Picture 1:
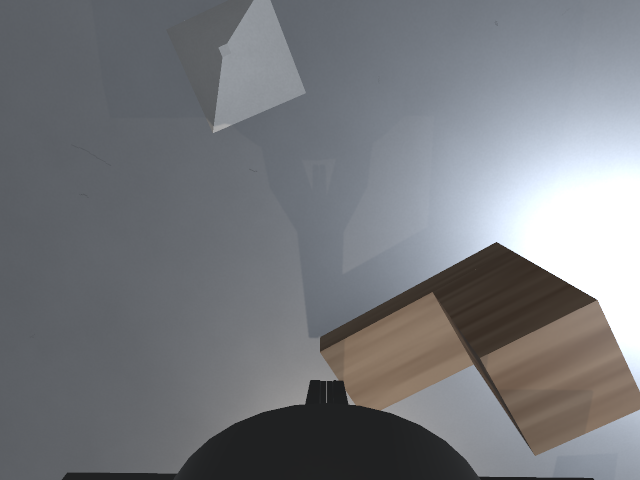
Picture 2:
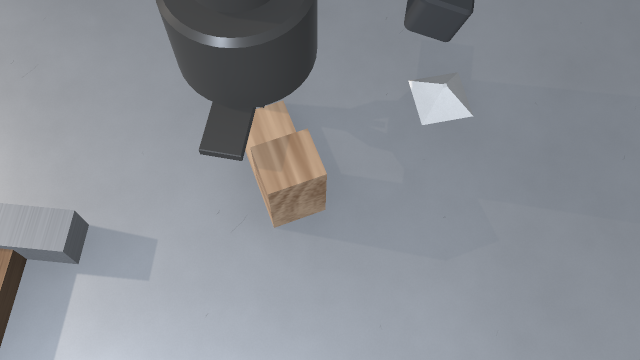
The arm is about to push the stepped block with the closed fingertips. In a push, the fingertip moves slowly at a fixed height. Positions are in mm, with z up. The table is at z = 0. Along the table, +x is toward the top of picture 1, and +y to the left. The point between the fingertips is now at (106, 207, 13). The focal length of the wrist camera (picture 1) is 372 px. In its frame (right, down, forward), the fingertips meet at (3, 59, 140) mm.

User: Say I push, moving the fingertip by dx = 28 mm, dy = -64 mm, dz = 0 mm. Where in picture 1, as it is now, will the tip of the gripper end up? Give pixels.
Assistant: (508, 329)

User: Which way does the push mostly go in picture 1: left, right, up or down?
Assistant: right

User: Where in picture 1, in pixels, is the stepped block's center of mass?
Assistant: (478, 336)

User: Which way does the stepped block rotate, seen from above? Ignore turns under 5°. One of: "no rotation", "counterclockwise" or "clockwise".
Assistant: counterclockwise

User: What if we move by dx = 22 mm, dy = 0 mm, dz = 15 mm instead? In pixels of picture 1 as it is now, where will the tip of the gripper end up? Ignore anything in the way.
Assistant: (327, 368)

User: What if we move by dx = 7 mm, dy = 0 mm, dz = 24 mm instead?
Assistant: (326, 429)

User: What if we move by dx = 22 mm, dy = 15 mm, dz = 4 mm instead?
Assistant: (284, 349)
